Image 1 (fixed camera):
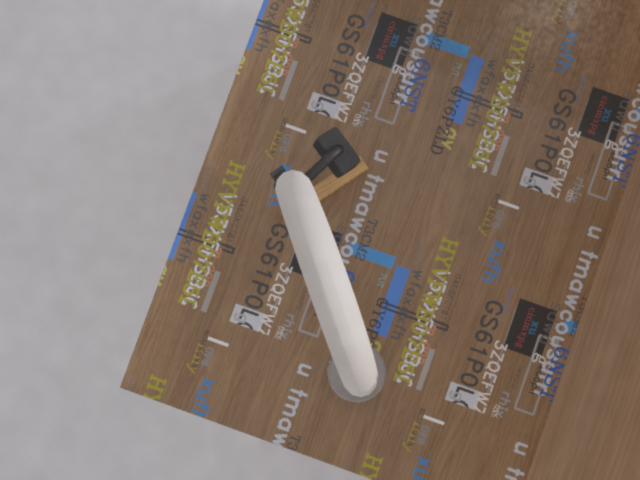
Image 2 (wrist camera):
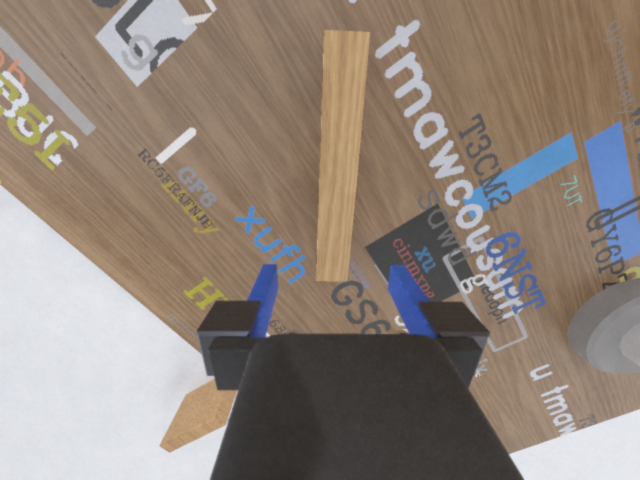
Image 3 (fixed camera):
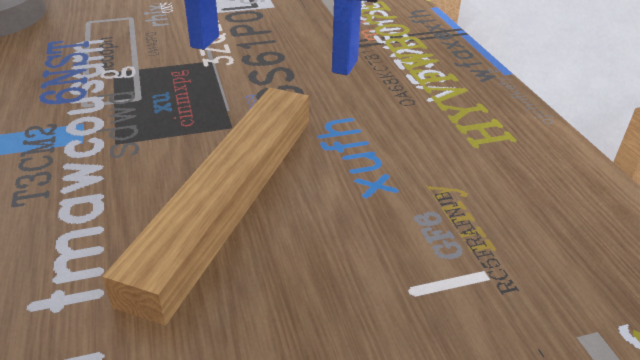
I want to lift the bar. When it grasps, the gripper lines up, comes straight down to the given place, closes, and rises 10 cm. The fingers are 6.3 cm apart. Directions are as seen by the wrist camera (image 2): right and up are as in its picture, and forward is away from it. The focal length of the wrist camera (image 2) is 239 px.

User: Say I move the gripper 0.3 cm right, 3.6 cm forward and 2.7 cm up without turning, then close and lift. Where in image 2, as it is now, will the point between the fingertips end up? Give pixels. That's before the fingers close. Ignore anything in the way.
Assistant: (334, 231)

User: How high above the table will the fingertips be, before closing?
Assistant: 0.7 cm

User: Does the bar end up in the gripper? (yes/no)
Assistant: yes

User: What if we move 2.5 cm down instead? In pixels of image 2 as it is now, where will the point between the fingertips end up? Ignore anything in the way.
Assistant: (333, 320)

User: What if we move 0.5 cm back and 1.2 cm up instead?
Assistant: (334, 256)
